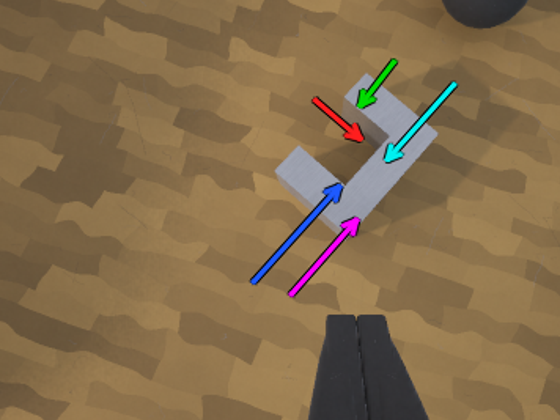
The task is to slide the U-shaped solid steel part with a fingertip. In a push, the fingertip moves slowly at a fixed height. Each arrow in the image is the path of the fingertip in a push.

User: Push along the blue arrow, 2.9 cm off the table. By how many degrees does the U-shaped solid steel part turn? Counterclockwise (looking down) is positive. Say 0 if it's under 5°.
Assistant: 0
